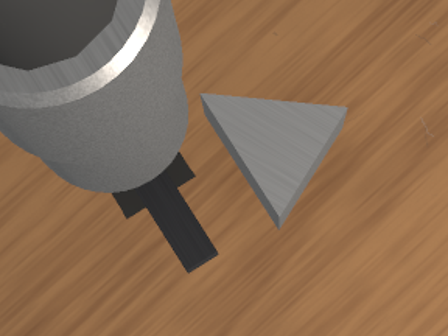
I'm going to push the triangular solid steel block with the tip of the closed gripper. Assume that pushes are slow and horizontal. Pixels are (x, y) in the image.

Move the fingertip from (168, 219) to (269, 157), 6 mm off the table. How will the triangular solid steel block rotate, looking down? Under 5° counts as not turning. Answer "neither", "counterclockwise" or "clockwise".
neither
